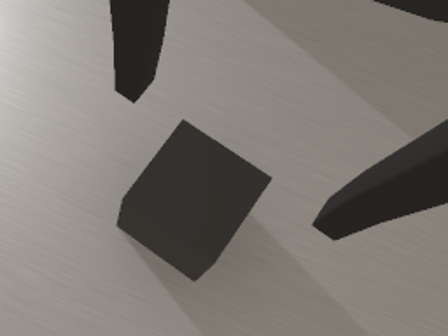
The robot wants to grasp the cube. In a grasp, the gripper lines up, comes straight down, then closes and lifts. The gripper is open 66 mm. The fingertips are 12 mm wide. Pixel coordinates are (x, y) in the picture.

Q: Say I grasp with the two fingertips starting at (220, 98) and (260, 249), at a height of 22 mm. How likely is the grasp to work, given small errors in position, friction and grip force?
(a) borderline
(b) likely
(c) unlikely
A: c
